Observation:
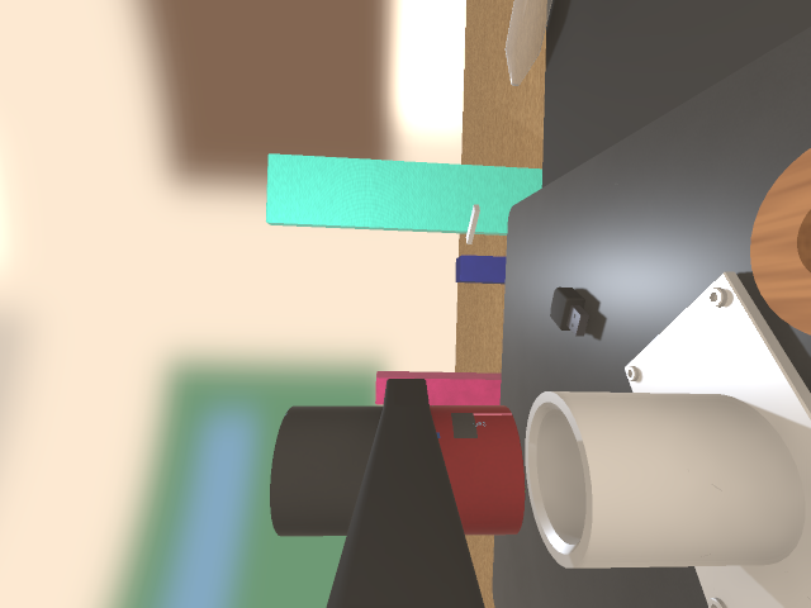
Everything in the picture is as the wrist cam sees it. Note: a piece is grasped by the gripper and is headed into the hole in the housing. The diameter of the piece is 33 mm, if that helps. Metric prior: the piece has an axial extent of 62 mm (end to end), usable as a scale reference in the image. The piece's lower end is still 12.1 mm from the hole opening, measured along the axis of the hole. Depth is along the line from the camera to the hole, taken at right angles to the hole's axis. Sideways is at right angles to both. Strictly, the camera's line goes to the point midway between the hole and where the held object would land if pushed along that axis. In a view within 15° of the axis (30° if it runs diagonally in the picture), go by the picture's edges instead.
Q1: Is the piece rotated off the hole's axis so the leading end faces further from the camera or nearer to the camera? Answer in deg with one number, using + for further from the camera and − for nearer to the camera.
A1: -4
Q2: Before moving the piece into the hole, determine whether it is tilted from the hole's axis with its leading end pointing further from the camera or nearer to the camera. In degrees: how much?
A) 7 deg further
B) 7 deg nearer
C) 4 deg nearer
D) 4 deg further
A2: C
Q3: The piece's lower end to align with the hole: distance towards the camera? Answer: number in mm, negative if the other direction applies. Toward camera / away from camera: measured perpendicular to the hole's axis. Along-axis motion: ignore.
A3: 0.3
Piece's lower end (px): (509, 466)
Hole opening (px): (552, 473)
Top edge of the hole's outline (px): (545, 409)
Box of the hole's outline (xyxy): [530, 409, 581, 544]
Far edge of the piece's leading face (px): (497, 467)
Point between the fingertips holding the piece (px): (406, 440)
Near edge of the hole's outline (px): (580, 473)
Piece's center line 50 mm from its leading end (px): (328, 467)
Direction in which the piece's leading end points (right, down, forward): [1.00, 0.00, 0.02]
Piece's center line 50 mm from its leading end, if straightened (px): (327, 466)
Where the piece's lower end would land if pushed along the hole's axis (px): (551, 466)
